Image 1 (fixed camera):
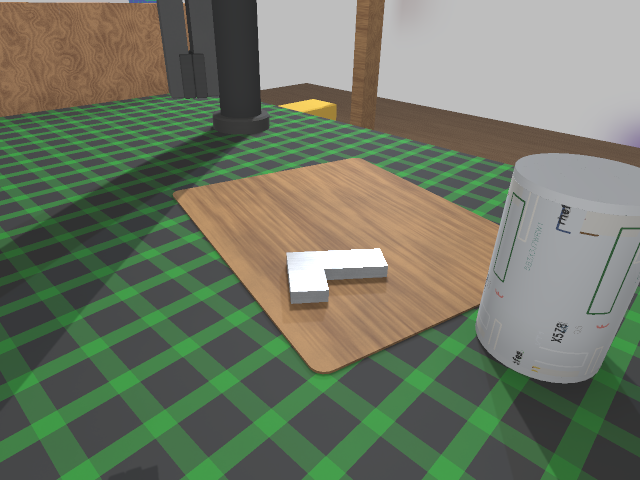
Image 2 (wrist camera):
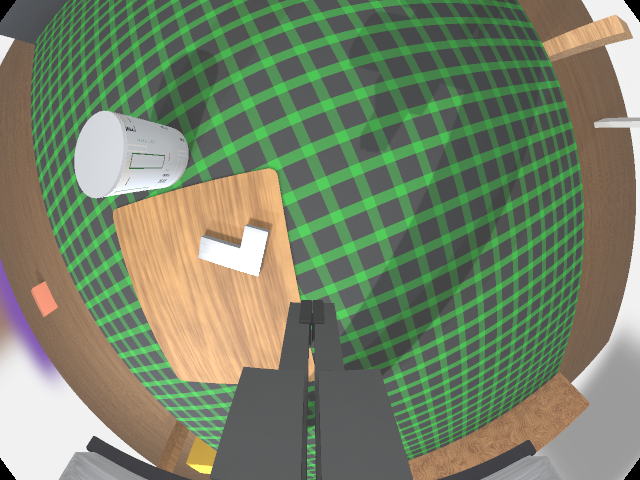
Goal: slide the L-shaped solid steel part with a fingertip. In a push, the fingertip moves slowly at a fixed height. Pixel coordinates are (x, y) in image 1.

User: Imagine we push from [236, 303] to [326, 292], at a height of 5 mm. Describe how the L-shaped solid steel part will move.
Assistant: It slides, and turns counterclockwise by about 30° (seen from above).
